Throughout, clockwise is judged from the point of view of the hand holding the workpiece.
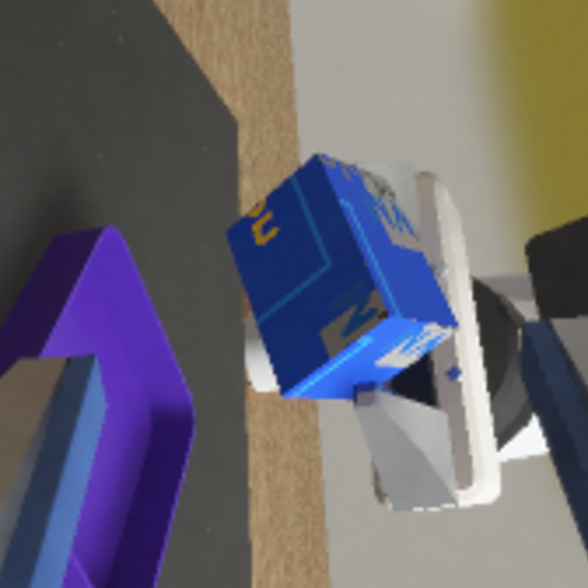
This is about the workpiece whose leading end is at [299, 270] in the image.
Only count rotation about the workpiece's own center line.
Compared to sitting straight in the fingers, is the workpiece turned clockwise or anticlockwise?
Clockwise
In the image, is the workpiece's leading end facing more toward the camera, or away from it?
Toward
